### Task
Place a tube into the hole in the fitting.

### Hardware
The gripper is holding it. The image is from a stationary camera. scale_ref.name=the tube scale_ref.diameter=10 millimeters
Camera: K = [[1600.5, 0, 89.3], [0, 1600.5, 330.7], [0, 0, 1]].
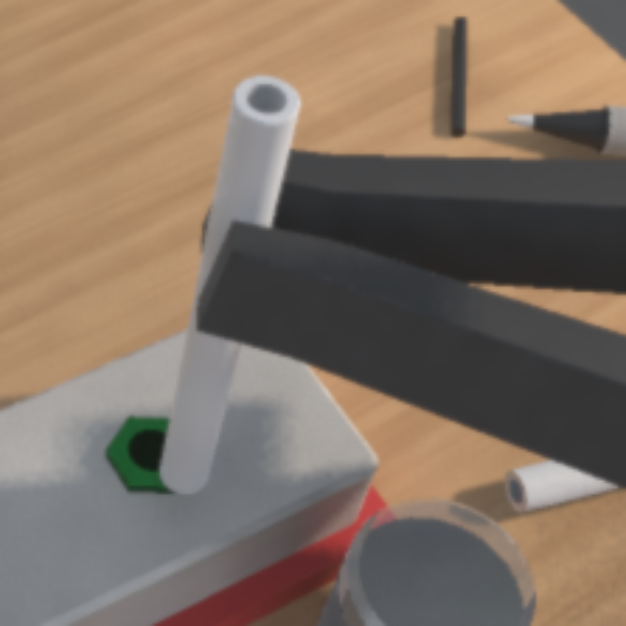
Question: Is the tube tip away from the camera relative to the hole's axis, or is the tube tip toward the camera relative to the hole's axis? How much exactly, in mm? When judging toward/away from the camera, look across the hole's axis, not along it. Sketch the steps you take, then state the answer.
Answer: Tip at [184, 472], hole at [152, 449]
Gap along the axis ≈ 3.0 mm
Pushed straight in, it lands at [182, 479]
Its miss has a component of 23.2 px toward the camera
Scale that way ≈ 4.16 px/mm
Offset = 23.2 / 4.16 = 5.6 mm
Final answer: 5.6 mm toward
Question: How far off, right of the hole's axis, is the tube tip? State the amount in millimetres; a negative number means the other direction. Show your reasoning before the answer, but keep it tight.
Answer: Tip at [184, 472], hole at [152, 449]
Gap along the axis ≈ 3.0 mm
Pushed straight in, it lands at [182, 479]
Its miss has a component of 35.8 px right
Scale that way ≈ 4.87 px/mm
Offset = 35.8 / 4.87 = 7.4 mm
Final answer: 7.4
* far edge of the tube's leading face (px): [188, 452]
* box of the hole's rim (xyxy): [127, 429, 176, 471]
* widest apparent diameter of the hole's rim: 49 px
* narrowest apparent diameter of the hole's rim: 42 px
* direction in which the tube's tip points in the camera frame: [-0.06, 0.58, 0.81]
